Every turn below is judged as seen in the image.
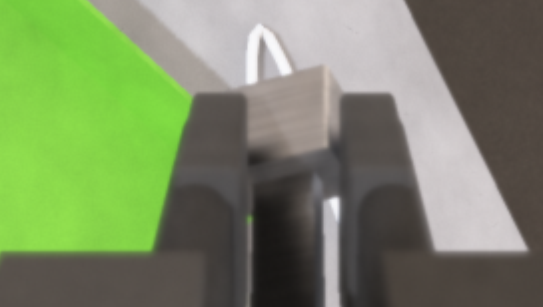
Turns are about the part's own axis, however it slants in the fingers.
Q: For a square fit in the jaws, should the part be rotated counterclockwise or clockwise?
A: Clockwise

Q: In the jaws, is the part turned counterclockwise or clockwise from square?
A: Counterclockwise
